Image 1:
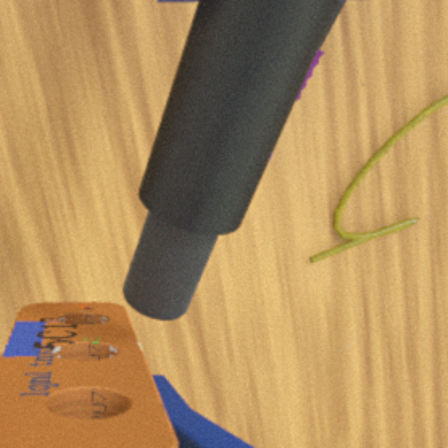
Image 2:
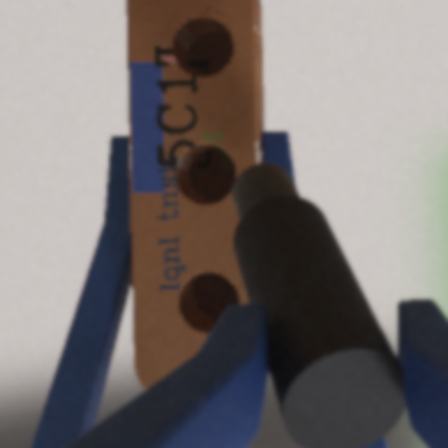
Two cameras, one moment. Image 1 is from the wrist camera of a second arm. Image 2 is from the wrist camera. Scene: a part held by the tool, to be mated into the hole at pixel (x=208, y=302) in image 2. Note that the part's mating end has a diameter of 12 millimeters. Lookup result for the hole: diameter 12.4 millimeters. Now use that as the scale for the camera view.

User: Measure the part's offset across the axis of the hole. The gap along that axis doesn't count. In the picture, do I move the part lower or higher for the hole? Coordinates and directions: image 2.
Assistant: Move it lower in the picture.
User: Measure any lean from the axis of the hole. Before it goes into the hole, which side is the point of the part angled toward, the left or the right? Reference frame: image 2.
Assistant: It's angled toward the left.
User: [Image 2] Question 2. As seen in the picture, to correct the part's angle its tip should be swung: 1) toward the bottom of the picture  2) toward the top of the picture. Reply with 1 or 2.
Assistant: 1
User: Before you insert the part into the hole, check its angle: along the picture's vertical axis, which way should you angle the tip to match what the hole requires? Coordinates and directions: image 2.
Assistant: Down
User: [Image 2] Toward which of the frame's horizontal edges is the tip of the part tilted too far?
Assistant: Toward the top edge
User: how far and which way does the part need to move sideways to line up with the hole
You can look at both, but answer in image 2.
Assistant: 12 mm left
